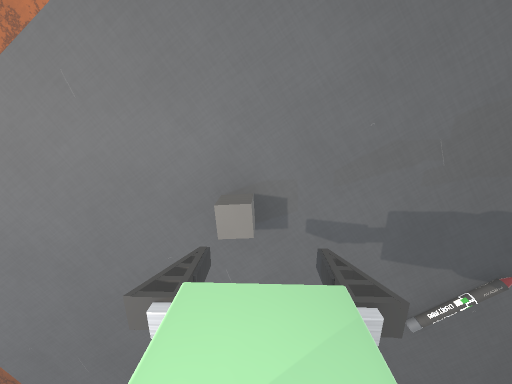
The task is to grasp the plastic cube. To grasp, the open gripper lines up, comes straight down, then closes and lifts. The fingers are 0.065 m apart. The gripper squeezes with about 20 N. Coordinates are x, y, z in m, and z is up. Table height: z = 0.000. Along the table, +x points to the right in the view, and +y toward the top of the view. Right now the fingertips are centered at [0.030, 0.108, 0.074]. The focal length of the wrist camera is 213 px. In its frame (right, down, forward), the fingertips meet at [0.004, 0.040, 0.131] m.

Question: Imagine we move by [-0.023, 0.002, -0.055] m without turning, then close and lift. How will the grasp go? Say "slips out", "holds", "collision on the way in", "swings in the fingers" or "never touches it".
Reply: holds

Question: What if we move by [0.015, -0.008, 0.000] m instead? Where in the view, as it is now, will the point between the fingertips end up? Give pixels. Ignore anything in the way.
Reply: [286, 268]

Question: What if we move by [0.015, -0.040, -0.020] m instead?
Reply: [282, 290]
